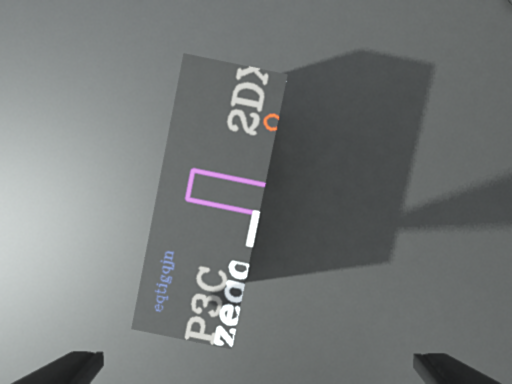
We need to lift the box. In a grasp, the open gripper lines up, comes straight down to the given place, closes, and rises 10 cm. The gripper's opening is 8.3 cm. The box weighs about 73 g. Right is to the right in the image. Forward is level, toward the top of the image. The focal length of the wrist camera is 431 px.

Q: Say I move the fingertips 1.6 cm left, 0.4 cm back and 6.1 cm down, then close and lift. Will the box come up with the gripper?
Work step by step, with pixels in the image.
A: Open fingertips: [119, 302] and [321, 303]
Their height above the table: 5.8 cm
Way in: clear.
The fingers overlap it by 2.7 cm from their tips.
Width at the pads: 3.5 cm
Once gripped, the pads press on it about 5° from head-on.
Weight: about 73 g
Center of mass: [219, 195], 4.5 cm horizontally from the middle of where it's gripped
The pads can hold that.
Answer: Yes.

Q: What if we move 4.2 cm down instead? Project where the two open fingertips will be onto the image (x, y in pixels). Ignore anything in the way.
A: [145, 307] and [371, 308]
